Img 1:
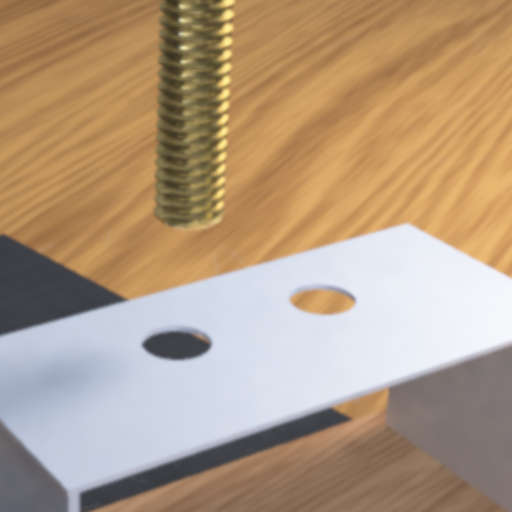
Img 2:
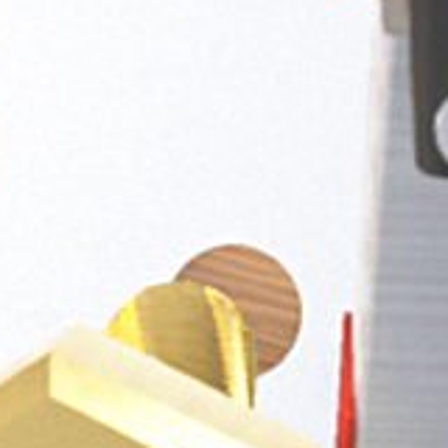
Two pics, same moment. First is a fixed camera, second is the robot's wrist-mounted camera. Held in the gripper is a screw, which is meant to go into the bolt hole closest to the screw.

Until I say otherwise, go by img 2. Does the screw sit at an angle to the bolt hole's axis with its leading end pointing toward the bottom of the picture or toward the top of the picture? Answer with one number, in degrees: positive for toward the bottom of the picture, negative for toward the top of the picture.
1
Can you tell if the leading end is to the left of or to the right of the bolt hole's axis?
Left
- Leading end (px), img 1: [188, 215]
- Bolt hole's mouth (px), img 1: [176, 342]
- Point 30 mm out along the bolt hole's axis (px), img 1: [178, 248]
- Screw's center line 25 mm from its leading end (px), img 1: [191, 131]
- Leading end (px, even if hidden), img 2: [179, 357]
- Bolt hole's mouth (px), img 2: [233, 314]
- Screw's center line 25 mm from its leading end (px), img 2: [168, 388]
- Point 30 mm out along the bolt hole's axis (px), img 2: [228, 346]
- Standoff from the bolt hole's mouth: 37.7 mm
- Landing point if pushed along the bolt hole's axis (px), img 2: [192, 315]
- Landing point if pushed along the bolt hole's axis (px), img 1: [186, 333]
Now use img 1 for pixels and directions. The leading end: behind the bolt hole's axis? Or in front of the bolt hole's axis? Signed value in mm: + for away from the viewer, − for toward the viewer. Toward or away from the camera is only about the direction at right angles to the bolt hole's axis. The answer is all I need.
5.3
